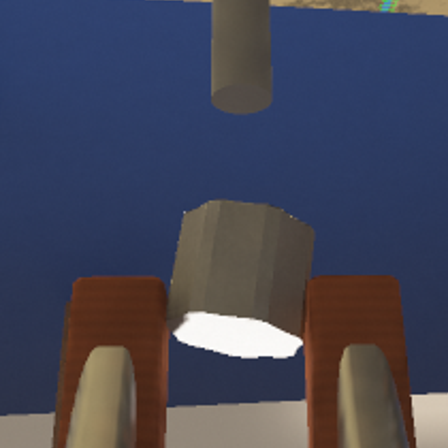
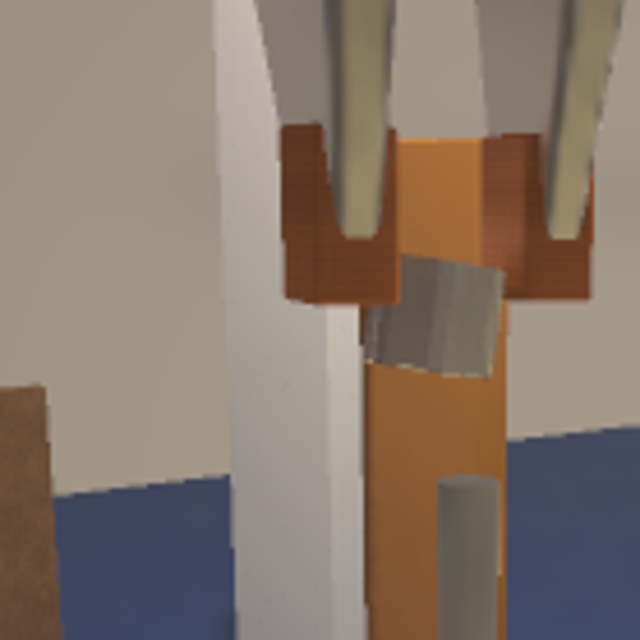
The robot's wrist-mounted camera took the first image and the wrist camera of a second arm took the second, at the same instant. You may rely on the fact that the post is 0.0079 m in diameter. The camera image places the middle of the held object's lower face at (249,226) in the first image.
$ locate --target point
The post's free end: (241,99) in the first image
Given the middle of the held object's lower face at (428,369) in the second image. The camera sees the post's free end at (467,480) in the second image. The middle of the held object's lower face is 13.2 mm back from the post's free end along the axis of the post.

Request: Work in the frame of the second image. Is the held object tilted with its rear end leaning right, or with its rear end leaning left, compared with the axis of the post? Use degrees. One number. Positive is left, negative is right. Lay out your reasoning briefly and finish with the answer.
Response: Leading end at (428,369)
10 mm back along its center line: (438,292)
If it were straight, that would be at (427,291)
The difference has a component of 10.7 px right
At about 7.81 px/mm, that's 10.7 / 7.81 = 1.4 mm
Its rear end leans asin(1.4 / 10) = 8° that way, so its leading end points left
Answer: -8
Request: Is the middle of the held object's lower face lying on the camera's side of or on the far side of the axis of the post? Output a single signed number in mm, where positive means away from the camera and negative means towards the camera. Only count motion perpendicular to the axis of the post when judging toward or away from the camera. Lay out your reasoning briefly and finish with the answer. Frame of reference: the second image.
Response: The second image: leading end at (428,369), post at (467,480)
The first image: leading end at (249,226), post at (241,99)
Let g be the gap along the axis, d the offset away from the second image's camera, and s the offset to the right in the second image
s ≈ -5.0 mm
In the second image it looks 14.5 mm out along the axis: 0.98 g + 0.19 d = 14.5
In the first image it looks 0.8 mm across the axis (right is positive): -0.44 d - 0.9 s = 0.8
Solving: g = 13.2 mm, d = 8.4 mm
Answer: 8.4
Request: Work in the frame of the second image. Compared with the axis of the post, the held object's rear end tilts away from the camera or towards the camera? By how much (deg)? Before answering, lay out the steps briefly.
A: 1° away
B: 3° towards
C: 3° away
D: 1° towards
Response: If it were straight, the held object would be seen about 84° from end-on
It's seen about 87° from end-on
Its rear end leans 87 - 84 = 3° away from the camera, so its leading end points towards the camera
Answer: C
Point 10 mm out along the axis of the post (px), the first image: (242,171)
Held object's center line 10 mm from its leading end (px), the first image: (237,303)
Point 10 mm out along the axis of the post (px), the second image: (467,402)
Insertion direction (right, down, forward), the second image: [-0.02, 0.98, 0.22]
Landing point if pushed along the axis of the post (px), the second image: (428,469)
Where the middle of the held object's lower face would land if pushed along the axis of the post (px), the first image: (247,133)
